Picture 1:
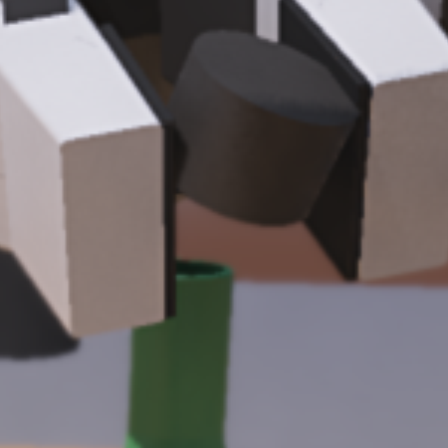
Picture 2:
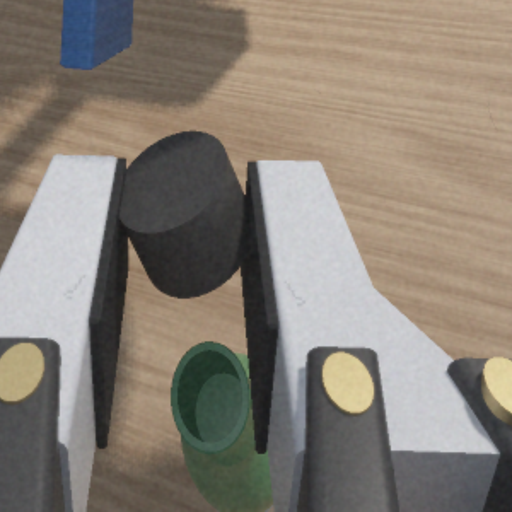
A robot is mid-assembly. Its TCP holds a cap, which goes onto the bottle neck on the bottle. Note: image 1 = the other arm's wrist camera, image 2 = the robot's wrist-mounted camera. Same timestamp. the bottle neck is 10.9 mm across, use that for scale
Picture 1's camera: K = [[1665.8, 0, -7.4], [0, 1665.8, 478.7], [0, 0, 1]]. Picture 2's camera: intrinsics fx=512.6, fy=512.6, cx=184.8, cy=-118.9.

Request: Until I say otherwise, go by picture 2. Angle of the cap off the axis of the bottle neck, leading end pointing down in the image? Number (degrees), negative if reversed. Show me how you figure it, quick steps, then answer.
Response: Leading end at (199, 238)
10 mm back along its center line: (174, 184)
If it were straight, that would be at (188, 212)
The difference has a component of 32.1 px up in the image
At about 8.07 px/mm, that's 32.1 / 8.07 = 4.0 mm
Its rear end leans asin(4.0 / 10) = 24° that way, so its leading end points down in the image
So: 24

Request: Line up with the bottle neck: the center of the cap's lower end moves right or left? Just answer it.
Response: left

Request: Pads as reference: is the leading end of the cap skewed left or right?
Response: right

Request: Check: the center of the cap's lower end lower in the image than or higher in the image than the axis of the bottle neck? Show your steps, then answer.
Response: Leading end at (199, 238), bottle neck at (209, 394)
Gap along the axis ≈ 11.4 mm
Pushed straight on, it lands at (210, 264)
Its miss has a component of 128.9 px up in the image
Scale that way ≈ 8.83 px/mm
Offset = 128.9 / 8.83 = 14.6 mm
So: higher

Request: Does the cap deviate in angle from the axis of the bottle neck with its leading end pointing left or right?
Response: right

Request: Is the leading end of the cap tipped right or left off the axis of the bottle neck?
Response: right
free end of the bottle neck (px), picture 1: (184, 267)
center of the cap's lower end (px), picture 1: (229, 179)
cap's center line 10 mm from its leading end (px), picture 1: (271, 89)
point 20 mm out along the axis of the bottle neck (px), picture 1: (193, 77)
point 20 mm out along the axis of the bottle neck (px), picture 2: (185, 363)
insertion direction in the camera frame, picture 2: [0.16, 0.78, 0.61]
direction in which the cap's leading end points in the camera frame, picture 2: [0.36, 0.91, 0.21]
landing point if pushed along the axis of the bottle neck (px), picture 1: (223, 294)

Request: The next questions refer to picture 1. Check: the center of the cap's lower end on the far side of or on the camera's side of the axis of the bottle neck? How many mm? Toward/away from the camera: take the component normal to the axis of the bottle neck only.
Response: camera's side, 14.0 mm

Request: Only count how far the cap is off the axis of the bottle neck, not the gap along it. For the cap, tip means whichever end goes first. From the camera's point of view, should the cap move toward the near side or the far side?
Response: Toward the far side.
